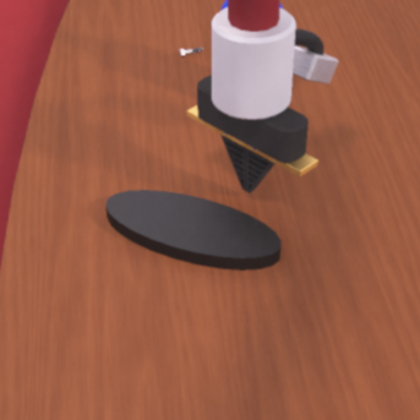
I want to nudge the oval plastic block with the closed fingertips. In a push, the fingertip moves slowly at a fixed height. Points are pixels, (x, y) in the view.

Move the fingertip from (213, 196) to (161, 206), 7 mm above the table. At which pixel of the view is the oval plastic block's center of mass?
(191, 228)

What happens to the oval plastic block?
It slides, and turns counterclockwise by about 15° (seen from above).
